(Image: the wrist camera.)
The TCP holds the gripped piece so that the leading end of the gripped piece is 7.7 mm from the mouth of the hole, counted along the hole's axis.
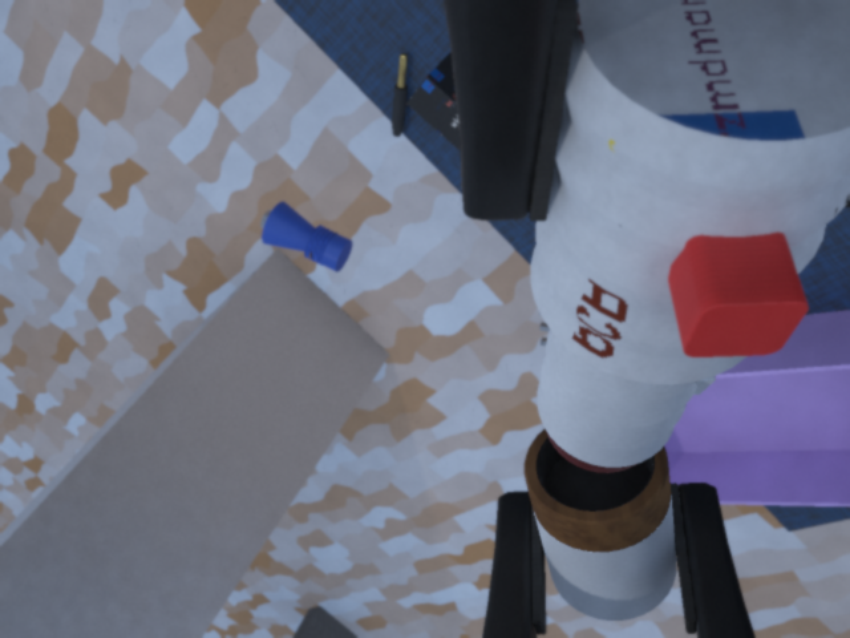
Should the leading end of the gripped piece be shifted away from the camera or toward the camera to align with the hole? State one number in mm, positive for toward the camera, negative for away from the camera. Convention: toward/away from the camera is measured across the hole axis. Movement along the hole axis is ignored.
1.6
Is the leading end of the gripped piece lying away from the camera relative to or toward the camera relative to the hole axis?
Away
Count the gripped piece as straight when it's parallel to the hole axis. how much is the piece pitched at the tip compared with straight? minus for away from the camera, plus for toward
-17°
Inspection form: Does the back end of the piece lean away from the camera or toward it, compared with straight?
The back end leans 17° toward the camera.
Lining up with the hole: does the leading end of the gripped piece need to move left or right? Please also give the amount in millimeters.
1.8 mm left
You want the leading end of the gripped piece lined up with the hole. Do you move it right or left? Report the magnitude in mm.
1.8 mm left
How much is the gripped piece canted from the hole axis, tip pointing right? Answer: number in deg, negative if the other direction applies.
-12
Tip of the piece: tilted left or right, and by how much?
Left by 12°
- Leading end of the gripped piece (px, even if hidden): (599, 422)
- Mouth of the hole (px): (594, 461)
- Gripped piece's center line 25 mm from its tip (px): (627, 343)
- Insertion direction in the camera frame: [0.24, 0.73, 0.64]
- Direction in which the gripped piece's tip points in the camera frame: [0.03, 0.53, 0.85]
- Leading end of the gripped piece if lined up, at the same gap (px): (588, 431)
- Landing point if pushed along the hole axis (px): (604, 452)
